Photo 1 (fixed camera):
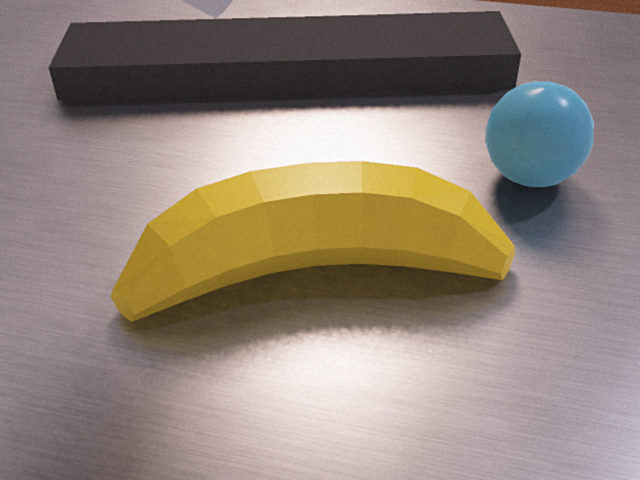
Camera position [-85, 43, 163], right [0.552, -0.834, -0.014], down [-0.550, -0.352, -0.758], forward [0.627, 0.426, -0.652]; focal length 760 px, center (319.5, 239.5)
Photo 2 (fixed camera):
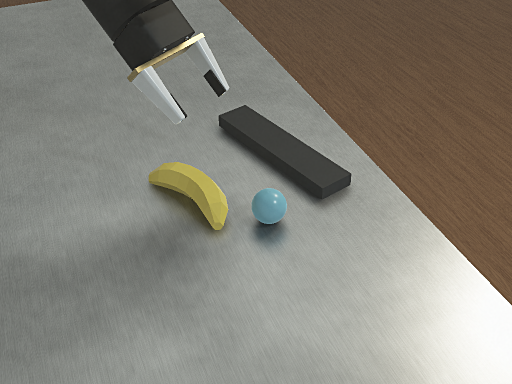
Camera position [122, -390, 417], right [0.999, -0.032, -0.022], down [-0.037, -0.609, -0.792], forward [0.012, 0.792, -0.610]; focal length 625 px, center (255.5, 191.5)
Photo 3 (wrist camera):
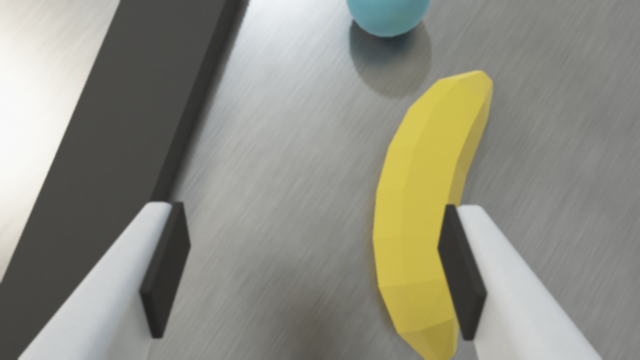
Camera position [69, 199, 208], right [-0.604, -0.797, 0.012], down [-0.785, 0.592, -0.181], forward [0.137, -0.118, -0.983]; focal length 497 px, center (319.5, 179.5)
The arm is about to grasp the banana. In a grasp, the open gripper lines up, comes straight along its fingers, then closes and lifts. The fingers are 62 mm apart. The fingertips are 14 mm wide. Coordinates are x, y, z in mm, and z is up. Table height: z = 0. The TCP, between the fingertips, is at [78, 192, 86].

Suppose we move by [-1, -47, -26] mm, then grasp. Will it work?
No
